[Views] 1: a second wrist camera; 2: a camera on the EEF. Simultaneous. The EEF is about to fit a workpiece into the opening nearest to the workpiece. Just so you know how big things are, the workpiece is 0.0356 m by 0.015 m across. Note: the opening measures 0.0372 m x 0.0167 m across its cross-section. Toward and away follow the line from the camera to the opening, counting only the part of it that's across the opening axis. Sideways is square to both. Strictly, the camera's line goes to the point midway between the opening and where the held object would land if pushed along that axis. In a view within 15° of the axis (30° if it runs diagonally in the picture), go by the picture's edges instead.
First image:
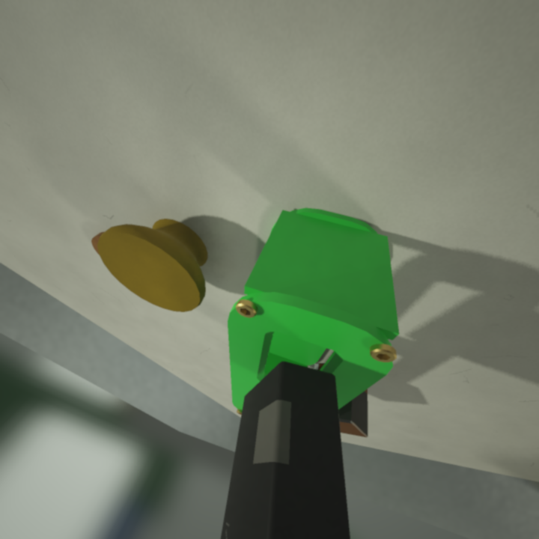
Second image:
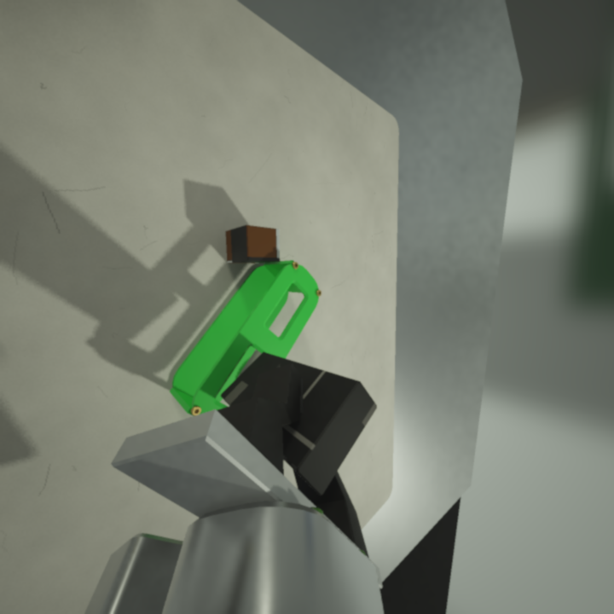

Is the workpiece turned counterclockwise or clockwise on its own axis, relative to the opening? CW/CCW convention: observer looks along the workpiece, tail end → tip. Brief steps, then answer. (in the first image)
Across its tip, its midline runs from (260, 380) to (304, 391)
Matched to the opening, that would run from (259, 382) to (305, 389)
So it's rolled about 13° clockwise
Answer: clockwise
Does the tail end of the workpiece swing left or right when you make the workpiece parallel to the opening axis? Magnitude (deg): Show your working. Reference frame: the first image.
Tip at (282, 386)
20 mm back along its center line: (277, 477)
If it were straight, that would be at (262, 473)
The difference has a component of 16.0 px right
At about 4.38 px/mm, that's 16.0 / 4.38 = 3.7 mm
Its tail end leans asin(3.7 / 20) = 11° that way, so its tip points left
Answer: 11° left
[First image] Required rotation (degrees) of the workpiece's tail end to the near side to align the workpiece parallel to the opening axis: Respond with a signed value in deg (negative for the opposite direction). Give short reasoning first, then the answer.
If it were straight, the workpiece would be seen about 72° from end-on
It's seen about 73° from end-on
Its tail end leans 73 - 72 = 1° to the far side, so its tip points to the near side
Answer: 1
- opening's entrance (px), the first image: (291, 370)
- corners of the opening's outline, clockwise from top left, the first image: (272, 334), (337, 355), (304, 396), (261, 380)
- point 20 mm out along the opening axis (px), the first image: (273, 449)
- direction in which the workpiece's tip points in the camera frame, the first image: [0.12, -0.70, 0.70]
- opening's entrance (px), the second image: (244, 377)
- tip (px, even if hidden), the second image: (250, 380)
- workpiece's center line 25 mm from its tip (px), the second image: (267, 390)
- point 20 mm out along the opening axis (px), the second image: (261, 388)
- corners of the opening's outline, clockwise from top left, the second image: (251, 345), (268, 358), (235, 411), (215, 400)
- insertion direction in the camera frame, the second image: [-0.66, -0.07, 0.74]
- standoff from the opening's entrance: 5.0 mm
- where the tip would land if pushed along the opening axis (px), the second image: (246, 378)
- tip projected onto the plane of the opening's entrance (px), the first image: (286, 369)
